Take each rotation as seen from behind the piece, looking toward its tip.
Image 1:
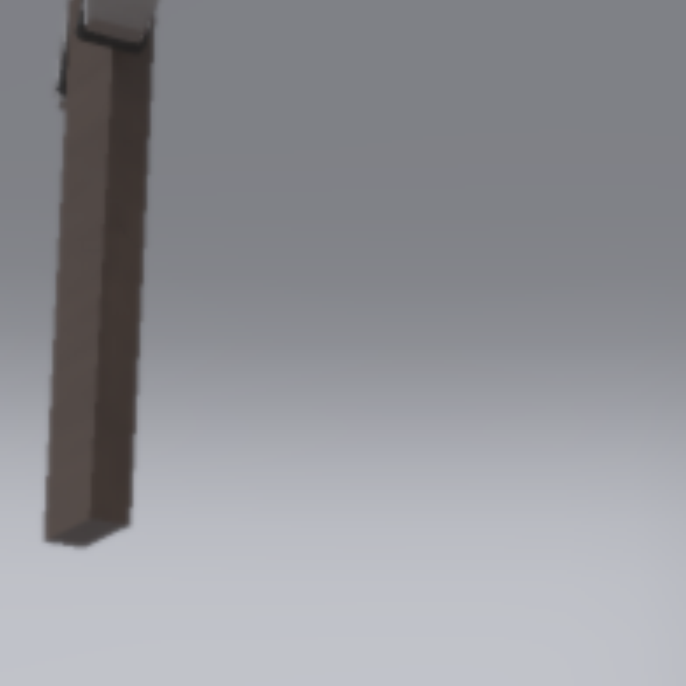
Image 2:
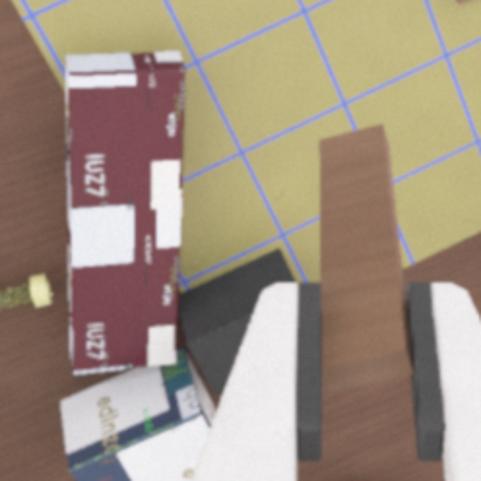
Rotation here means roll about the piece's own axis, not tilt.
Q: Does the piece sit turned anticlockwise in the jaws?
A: yes

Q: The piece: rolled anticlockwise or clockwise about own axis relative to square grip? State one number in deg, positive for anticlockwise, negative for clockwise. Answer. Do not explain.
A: 16
